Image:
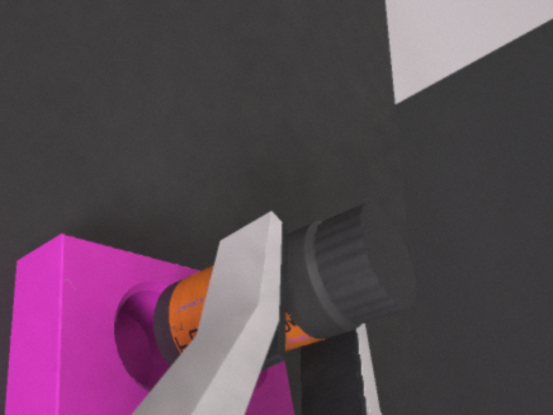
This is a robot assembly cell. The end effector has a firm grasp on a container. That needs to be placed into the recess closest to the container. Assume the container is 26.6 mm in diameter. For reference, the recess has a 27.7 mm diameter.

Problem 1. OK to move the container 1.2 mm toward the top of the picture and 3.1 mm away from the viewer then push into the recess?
No. That move goes the wrong way. Tilt the container's back end 2° away from the viewer, pivoting on its leading end. Move the container 1.2 mm toward the top of the picture and 3.1 mm toward the viewer. Then push it straight in.
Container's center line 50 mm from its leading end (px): x=334, y=274
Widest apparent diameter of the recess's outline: 101 px
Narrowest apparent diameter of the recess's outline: 72 px
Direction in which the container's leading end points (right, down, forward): [-0.80, 0.40, 0.44]
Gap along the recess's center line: 6.4 mm
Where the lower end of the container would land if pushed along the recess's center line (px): x=169, y=336
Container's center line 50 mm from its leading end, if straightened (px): x=334, y=266
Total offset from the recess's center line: 3.4 mm
